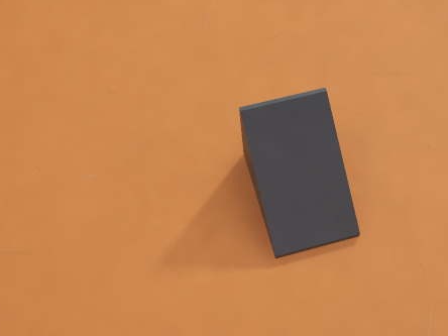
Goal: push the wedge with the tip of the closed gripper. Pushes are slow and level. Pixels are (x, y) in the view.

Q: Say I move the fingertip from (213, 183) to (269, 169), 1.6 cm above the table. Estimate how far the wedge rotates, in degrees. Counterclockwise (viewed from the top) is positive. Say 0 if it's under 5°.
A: 0
